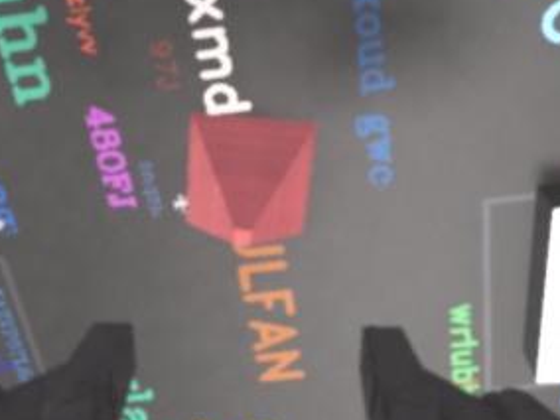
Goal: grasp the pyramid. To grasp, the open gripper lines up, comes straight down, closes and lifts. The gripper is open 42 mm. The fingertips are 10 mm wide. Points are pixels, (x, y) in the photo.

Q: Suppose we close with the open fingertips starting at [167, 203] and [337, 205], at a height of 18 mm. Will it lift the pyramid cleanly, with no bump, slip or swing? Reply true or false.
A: true
